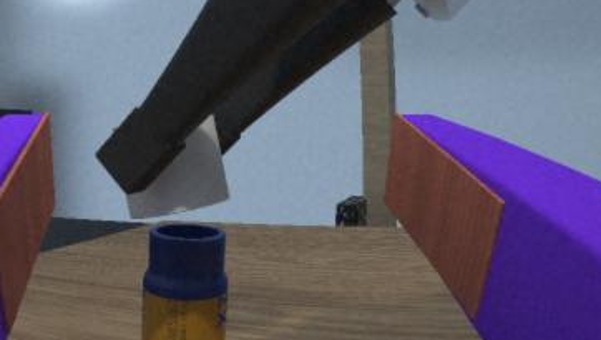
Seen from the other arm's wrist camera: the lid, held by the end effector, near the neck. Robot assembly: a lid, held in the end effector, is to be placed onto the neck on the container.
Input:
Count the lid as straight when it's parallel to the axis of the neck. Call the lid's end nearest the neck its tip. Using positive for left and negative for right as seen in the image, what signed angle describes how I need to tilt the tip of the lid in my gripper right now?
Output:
14°
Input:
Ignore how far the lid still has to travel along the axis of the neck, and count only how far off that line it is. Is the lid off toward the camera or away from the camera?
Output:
toward the camera
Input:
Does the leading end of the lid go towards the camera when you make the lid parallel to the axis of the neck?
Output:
no
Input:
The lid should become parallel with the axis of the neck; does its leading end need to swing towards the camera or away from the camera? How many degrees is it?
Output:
away, 6°
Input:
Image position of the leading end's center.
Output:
(180, 208)
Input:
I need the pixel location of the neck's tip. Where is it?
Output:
(187, 231)
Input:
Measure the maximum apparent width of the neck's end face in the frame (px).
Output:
74 px
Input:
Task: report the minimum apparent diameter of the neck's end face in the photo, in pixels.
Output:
16 px
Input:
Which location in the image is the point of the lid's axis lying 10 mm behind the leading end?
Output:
(173, 175)
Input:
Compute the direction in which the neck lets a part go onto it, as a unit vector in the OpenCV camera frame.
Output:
[-0.04, 1.00, 0.05]
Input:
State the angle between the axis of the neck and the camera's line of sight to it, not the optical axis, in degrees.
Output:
77°
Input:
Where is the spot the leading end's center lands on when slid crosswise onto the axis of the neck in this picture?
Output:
(189, 195)
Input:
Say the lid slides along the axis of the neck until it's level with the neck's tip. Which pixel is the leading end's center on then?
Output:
(178, 249)
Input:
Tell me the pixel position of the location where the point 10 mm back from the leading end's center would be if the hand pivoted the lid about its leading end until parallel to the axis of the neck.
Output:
(181, 175)
